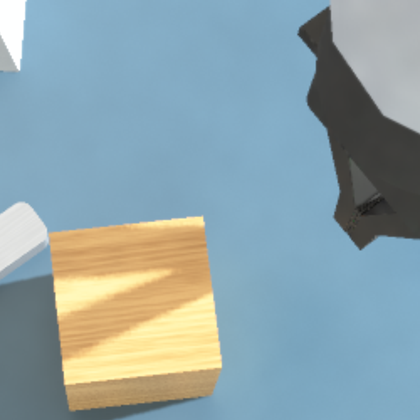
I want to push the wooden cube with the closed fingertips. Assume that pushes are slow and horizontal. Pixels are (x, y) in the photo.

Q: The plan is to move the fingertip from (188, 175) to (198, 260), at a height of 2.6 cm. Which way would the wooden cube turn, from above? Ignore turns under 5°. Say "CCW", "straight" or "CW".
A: CW
